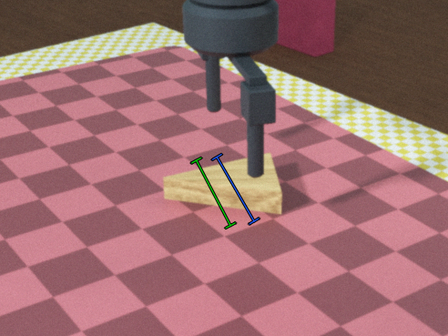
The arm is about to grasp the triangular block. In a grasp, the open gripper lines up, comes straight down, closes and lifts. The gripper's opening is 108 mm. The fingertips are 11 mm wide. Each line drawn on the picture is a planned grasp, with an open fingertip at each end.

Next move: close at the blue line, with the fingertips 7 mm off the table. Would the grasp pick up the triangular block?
Yes.
